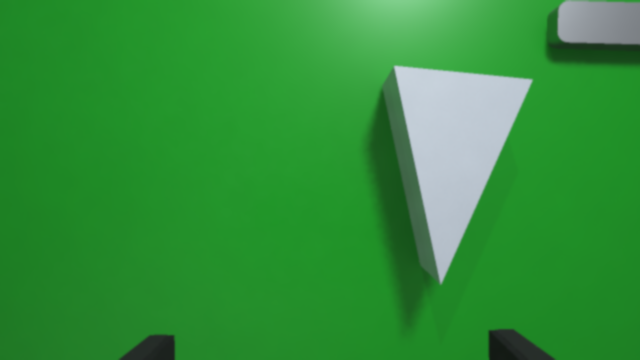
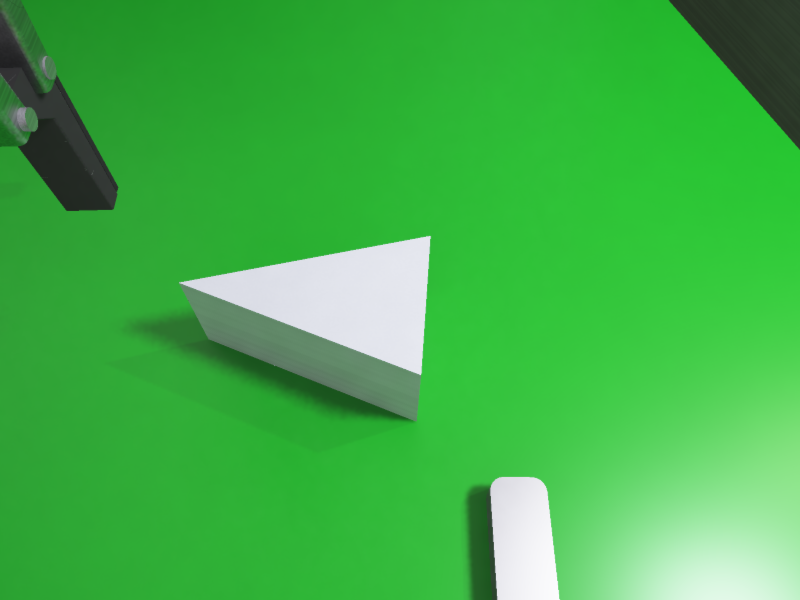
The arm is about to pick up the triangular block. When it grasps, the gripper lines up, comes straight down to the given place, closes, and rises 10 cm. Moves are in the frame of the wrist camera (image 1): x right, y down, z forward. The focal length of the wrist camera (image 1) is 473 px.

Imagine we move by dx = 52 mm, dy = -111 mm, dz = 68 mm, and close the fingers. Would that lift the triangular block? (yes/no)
no

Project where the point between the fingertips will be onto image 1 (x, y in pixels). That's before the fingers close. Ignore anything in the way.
(447, 41)

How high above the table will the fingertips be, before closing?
20 mm
